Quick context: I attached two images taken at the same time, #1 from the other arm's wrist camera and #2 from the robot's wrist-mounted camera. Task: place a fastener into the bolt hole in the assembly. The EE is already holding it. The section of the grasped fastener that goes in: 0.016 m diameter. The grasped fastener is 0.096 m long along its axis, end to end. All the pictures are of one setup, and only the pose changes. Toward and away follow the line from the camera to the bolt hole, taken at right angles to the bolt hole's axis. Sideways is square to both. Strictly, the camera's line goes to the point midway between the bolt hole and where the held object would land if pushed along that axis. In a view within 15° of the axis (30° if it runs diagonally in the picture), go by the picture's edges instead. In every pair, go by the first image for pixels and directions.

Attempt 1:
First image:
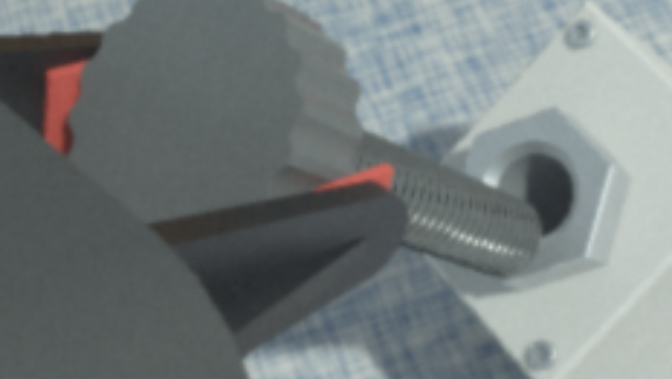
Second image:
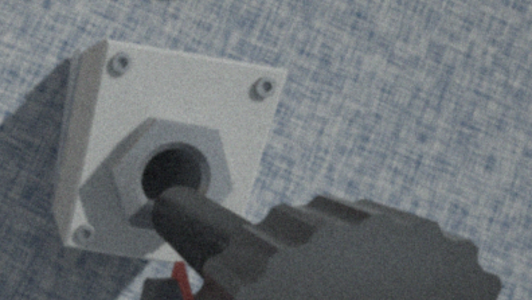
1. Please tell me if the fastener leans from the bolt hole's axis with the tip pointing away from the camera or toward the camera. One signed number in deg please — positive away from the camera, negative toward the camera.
0
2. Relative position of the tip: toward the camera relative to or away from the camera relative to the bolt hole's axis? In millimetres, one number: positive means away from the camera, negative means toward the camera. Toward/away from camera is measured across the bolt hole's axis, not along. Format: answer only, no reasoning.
+0.3
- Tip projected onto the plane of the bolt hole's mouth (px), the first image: (508, 238)

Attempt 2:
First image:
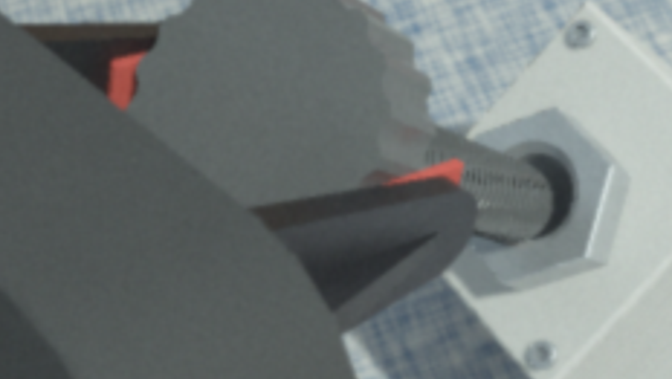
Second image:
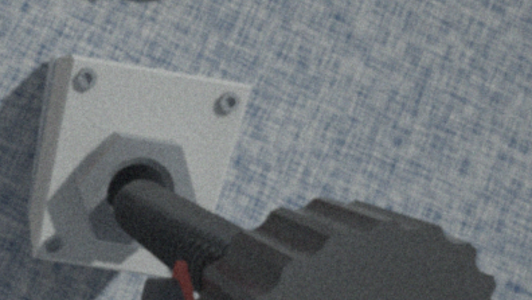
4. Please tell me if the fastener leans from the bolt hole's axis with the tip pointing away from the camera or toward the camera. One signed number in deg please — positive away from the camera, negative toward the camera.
+7
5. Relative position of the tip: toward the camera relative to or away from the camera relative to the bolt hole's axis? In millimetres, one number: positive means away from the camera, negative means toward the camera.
+0.5
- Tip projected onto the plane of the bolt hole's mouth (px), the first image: (520, 206)

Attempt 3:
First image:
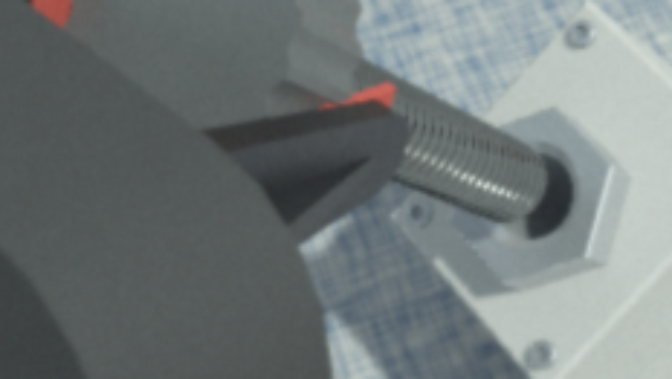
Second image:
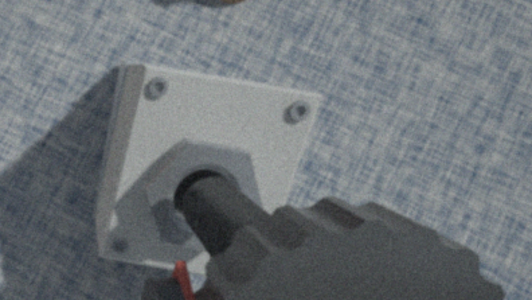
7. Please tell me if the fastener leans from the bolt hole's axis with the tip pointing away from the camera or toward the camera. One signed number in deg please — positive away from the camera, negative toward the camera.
0
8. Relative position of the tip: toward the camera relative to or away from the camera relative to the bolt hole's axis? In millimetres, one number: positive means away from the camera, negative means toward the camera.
-0.1
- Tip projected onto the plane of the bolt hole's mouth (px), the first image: (530, 192)

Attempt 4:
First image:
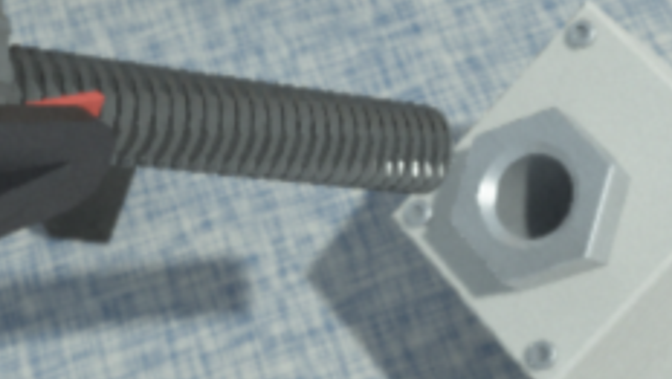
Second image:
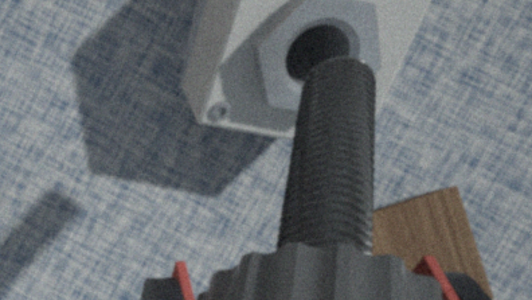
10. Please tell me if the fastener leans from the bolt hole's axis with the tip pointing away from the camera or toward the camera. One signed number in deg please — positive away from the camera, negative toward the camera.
-17
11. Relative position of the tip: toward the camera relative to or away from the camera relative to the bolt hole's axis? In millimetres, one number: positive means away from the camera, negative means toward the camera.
+4.2
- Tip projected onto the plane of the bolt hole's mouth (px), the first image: (510, 188)

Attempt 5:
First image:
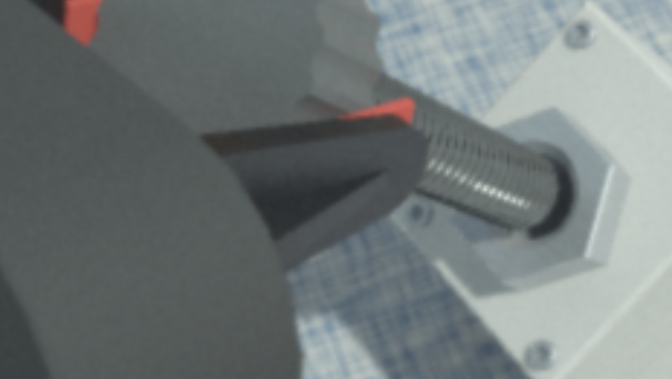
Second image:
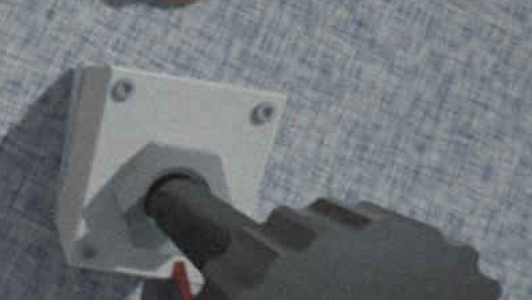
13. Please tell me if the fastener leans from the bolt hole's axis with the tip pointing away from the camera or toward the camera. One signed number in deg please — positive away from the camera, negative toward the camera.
0
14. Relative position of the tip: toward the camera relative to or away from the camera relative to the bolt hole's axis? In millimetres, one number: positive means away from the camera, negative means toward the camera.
0.0
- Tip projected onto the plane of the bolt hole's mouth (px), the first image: (528, 194)

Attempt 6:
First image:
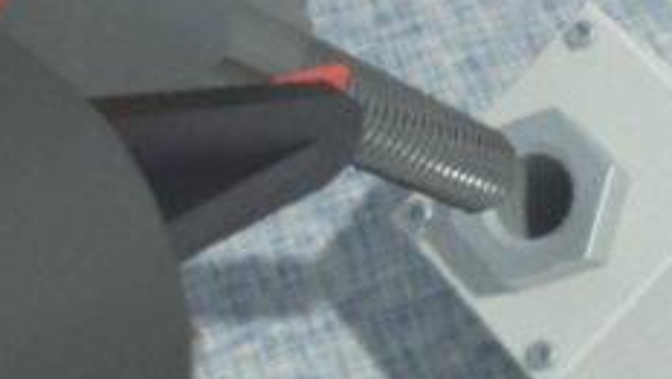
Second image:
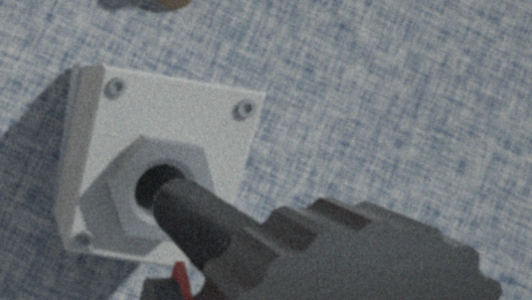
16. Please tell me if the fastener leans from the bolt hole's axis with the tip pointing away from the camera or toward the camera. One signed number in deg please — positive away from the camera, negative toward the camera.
0
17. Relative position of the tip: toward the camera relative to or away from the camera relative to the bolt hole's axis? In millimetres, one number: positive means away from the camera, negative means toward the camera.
0.0
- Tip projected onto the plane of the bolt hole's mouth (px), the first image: (529, 193)
